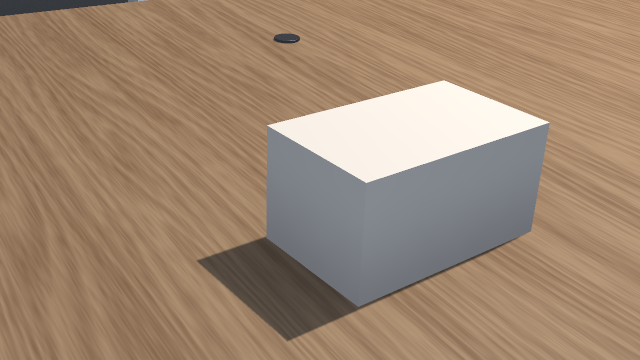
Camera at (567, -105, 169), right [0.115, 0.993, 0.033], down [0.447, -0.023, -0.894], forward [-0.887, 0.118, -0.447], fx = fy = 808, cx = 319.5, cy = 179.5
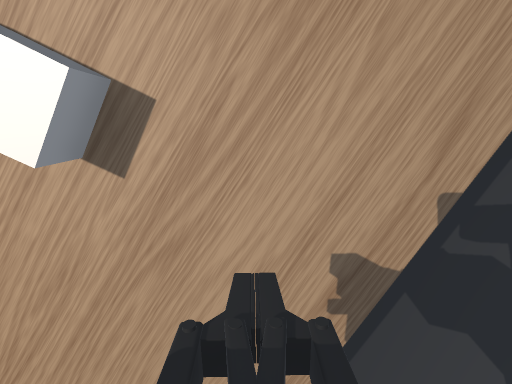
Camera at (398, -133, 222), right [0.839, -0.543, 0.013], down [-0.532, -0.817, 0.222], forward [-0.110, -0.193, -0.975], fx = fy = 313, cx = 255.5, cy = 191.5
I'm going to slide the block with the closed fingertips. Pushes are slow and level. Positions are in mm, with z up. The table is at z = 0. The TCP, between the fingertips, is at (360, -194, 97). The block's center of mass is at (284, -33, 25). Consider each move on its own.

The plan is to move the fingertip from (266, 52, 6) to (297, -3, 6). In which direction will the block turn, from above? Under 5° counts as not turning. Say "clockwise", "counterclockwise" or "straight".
clockwise

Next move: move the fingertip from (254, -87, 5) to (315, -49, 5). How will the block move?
It slides, and turns counterclockwise by about 50° (seen from above).

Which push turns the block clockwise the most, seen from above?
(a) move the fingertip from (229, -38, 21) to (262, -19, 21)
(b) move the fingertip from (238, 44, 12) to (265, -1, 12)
(a)
